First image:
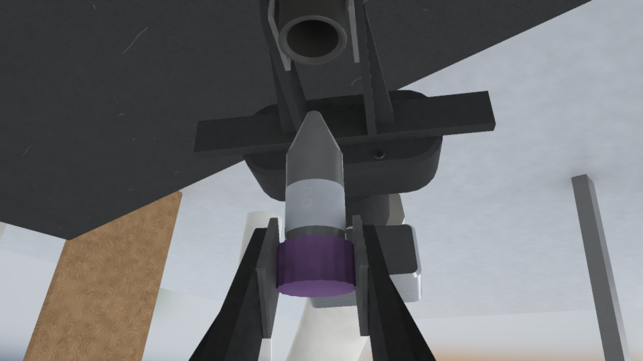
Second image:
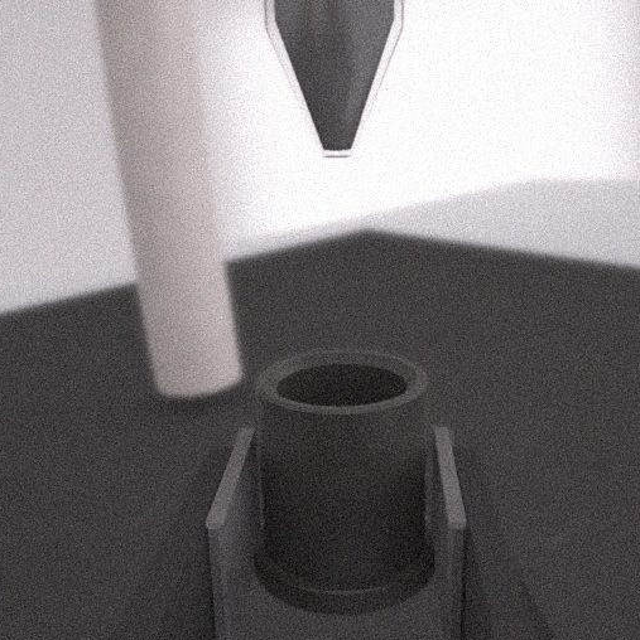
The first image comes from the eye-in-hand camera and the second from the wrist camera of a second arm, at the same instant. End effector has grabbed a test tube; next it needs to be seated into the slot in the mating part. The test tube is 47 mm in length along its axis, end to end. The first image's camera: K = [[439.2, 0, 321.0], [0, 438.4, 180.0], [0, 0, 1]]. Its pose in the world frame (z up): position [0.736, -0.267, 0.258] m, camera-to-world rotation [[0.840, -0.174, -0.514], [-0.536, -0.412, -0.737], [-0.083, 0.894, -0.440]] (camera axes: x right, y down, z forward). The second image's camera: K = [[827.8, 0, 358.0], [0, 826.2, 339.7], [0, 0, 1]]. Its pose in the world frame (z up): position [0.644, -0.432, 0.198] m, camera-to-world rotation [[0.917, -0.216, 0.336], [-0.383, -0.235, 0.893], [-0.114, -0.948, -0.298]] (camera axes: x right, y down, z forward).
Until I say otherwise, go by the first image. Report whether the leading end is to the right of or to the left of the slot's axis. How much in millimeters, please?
0.0 mm

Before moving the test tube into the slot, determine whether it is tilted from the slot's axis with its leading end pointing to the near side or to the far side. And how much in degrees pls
0 degrees

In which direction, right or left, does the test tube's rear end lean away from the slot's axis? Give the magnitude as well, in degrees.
0 degrees

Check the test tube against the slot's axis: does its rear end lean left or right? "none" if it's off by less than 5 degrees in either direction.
none
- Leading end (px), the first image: (313, 114)
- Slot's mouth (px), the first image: (312, 42)
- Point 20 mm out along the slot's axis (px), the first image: (313, 97)
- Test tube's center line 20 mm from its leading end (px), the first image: (314, 181)
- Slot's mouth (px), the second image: (341, 376)
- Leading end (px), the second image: (337, 157)
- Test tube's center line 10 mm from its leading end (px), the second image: (335, 59)
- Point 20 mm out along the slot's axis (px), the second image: (338, 207)
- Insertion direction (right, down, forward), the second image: [0.01, 0.95, 0.32]
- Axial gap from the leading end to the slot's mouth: 25.5 mm
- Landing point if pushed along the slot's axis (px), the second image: (341, 376)
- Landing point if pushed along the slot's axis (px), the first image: (312, 42)
